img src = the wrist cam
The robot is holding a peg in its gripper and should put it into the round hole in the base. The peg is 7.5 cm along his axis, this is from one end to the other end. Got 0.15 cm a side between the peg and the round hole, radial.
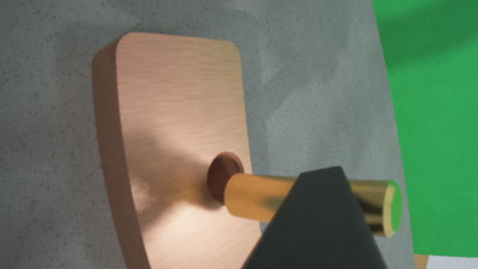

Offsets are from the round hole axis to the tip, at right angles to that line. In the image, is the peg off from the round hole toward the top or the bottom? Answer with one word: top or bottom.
bottom
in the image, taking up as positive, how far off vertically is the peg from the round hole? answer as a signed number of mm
-7.2 mm
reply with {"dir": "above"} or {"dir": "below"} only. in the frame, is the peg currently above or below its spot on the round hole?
{"dir": "below"}
